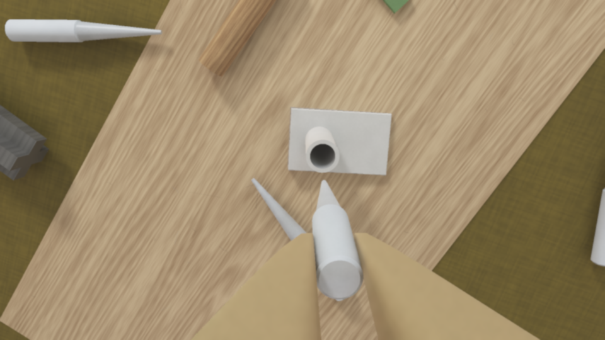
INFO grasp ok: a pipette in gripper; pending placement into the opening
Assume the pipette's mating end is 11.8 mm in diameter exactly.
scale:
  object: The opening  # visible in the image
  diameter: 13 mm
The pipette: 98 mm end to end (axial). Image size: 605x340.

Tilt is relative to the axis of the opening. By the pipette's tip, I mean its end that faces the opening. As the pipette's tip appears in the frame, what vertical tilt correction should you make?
Tip tilted down

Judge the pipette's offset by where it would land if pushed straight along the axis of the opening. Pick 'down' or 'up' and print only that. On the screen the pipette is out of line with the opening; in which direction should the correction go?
up
